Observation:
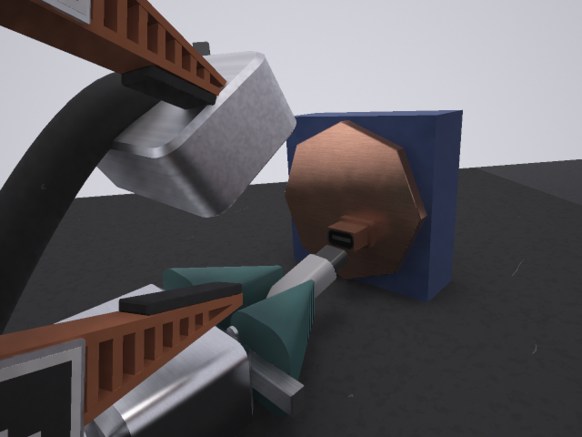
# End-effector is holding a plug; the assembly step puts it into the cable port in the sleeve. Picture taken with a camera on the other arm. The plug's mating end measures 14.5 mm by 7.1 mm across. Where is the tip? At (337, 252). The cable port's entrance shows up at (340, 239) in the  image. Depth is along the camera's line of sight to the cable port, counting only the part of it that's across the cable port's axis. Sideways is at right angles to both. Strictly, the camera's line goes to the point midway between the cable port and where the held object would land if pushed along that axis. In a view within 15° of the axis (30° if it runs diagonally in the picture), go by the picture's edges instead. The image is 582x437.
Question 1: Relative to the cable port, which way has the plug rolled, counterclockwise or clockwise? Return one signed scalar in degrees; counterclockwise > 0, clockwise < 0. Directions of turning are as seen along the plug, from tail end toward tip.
+3

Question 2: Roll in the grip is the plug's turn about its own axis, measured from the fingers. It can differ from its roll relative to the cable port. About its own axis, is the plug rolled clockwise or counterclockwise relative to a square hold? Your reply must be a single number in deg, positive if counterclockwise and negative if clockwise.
+7

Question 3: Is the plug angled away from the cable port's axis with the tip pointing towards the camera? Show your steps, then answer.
Tip at (337, 252)
20 mm back along its center line: (309, 278)
If it were straight, that would be at (310, 267)
The difference has a component of 8.0 px away from the camera
At about 1.47 px/mm, that's 8.0 / 1.47 = 5.4 mm
Its tail end leans asin(5.4 / 20) = 16° that way, so its tip points towards the camera
Answer: yes

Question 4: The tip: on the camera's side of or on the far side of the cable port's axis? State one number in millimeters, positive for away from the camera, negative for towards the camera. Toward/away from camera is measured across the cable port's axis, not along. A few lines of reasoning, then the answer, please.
Tip at (337, 252), cable port at (340, 239)
Gap along the axis ≈ 12.3 mm
Pushed straight in, it lands at (352, 245)
Its miss has a component of 7.7 px towards the camera
Scale that way ≈ 1.47 px/mm
Offset = 7.7 / 1.47 = 5.2 mm
Answer: -5.2

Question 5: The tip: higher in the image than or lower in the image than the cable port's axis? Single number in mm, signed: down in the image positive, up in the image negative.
+5.4

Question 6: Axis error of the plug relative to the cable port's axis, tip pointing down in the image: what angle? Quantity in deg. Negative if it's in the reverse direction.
-12

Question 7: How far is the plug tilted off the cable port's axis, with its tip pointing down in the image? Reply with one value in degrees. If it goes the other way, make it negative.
-12
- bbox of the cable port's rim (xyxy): [328, 229, 352, 249]
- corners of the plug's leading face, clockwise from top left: (325, 243), (346, 250), (350, 262), (329, 255)
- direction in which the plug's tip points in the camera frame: [0.70, -0.54, 0.47]
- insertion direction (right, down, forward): [0.68, -0.27, 0.68]
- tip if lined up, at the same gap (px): (325, 246)
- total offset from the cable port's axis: 7.5 mm
